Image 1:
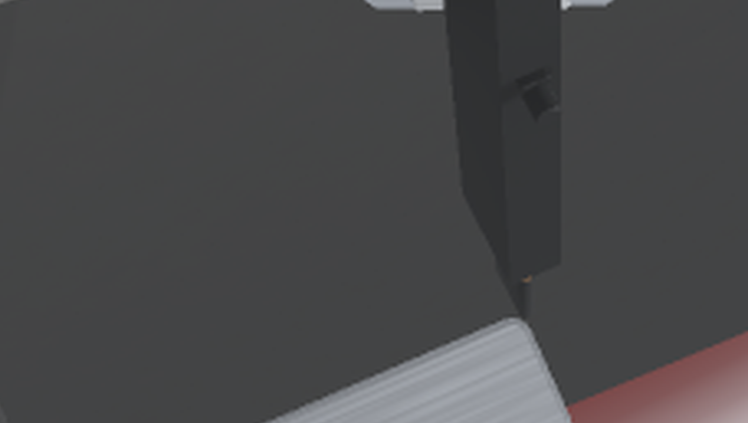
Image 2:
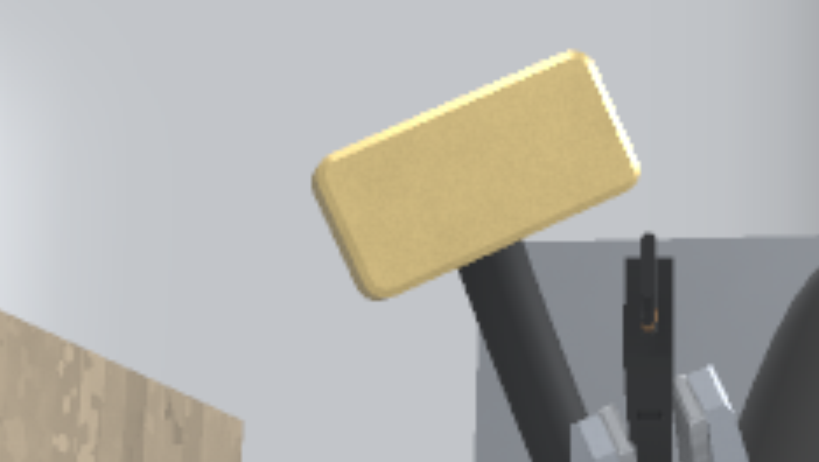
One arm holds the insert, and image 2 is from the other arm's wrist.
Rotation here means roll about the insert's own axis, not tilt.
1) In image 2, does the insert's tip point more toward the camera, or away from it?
Toward
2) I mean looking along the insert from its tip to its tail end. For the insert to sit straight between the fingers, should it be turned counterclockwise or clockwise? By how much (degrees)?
Counterclockwise, 24.4°
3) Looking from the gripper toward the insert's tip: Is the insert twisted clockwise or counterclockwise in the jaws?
Counterclockwise
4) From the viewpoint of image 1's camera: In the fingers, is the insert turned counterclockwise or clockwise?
Counterclockwise
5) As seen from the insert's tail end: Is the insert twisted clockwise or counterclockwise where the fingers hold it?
Counterclockwise
